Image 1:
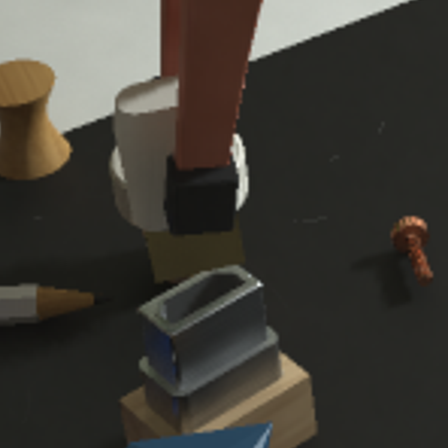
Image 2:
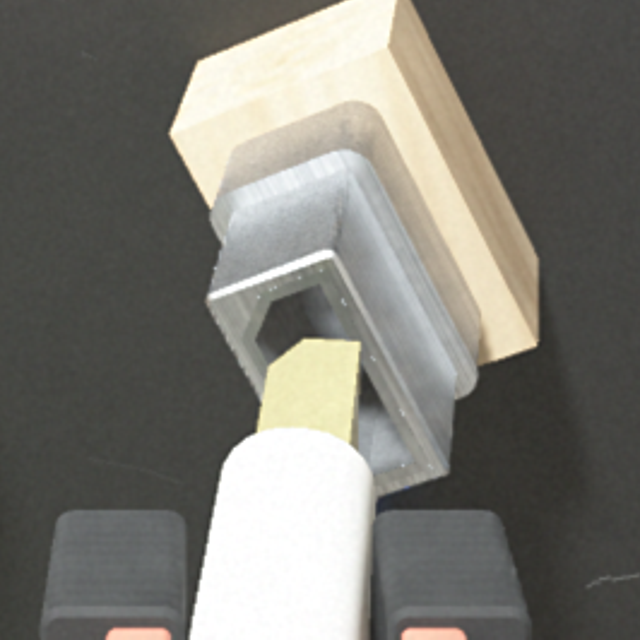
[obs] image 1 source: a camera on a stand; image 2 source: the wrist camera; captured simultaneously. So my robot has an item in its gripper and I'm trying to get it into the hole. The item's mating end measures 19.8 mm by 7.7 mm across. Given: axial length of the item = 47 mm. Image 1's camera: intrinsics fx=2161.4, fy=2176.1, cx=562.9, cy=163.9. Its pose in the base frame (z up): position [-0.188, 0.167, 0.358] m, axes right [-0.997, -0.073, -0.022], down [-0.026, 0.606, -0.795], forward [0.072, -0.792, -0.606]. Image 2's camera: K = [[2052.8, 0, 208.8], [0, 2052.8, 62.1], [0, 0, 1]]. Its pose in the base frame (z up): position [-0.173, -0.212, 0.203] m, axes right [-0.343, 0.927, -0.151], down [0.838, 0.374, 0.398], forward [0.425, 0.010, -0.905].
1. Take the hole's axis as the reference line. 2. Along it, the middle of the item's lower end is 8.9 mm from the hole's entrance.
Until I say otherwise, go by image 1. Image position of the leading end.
(198, 262)
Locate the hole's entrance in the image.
(199, 295)
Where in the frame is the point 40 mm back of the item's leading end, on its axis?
(170, 118)
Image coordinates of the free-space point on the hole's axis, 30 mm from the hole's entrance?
(182, 188)
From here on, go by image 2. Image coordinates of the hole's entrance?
(328, 388)
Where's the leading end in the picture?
(313, 435)
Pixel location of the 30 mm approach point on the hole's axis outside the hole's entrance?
(289, 600)
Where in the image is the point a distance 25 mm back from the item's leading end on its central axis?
(287, 630)
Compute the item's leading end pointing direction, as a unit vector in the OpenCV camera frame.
[0.12, -0.42, 0.90]
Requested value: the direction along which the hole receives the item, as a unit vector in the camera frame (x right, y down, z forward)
[0.15, -0.40, 0.91]
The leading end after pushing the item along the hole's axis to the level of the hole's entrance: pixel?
(324, 379)
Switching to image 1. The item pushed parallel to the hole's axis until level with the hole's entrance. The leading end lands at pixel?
(203, 293)
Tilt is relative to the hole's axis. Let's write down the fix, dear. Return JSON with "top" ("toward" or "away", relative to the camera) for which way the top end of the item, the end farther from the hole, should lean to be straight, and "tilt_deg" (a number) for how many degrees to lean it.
{"top": "away", "tilt_deg": 2}
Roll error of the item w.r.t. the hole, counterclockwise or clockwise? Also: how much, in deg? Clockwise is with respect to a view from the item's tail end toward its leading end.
Clockwise, 26 degrees
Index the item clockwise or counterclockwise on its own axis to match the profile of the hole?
Counterclockwise
